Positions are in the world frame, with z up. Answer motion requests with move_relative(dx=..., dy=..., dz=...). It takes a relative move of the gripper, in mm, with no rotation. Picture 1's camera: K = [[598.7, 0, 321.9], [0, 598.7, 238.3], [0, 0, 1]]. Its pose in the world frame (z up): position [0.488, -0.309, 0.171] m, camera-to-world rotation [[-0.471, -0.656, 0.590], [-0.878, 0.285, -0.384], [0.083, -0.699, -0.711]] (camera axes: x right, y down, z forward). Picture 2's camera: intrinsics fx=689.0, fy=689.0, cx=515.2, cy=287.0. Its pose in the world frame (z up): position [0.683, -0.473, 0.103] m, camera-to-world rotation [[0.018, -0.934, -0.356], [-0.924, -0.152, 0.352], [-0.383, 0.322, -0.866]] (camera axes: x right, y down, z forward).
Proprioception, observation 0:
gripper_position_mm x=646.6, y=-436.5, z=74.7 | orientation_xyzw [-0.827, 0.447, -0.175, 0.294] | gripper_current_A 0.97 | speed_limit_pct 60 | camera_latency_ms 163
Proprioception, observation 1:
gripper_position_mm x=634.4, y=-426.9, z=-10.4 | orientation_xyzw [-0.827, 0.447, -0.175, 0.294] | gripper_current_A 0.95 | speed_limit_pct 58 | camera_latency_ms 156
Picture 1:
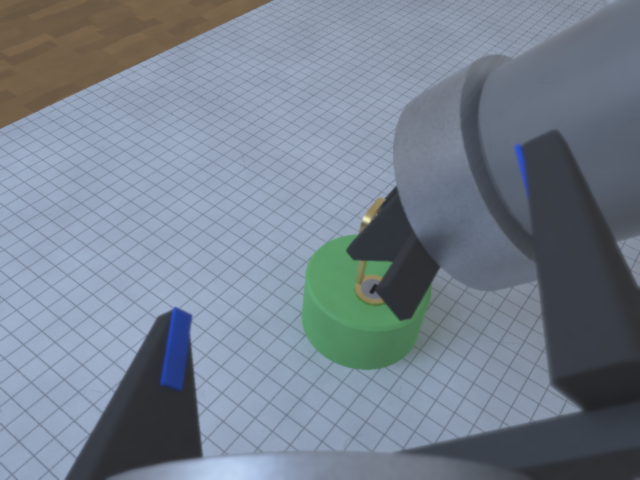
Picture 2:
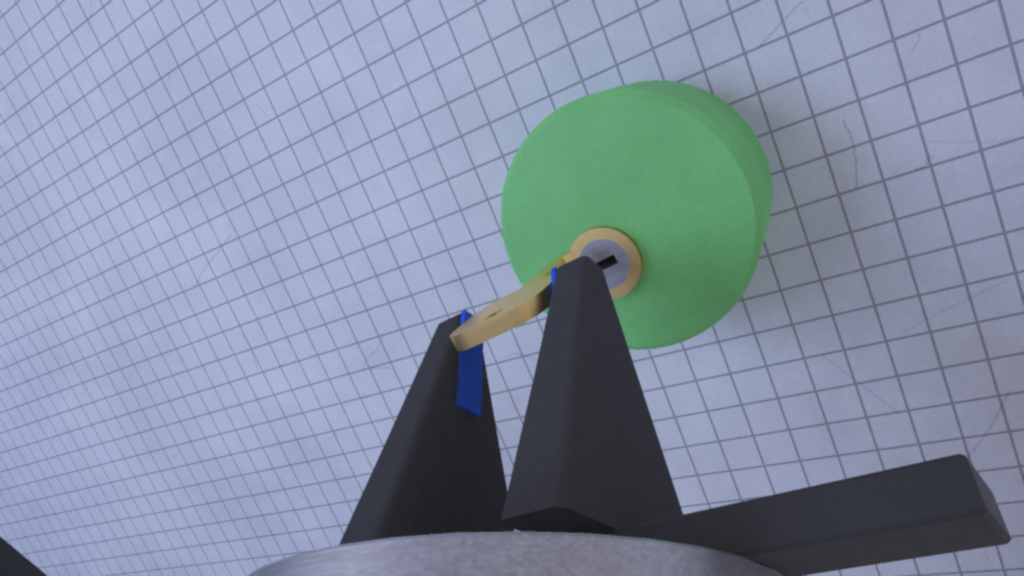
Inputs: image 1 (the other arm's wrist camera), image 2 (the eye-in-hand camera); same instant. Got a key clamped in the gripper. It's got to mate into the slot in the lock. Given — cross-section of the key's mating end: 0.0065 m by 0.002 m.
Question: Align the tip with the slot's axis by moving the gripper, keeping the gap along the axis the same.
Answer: move_relative(dx=-2.5, dy=-7.4, dz=0.0)

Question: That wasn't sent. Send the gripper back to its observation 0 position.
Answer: move_relative(dx=12.2, dy=-9.6, dz=85.1)

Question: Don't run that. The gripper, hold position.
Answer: move_relative(dx=0.0, dy=0.0, dz=0.0)
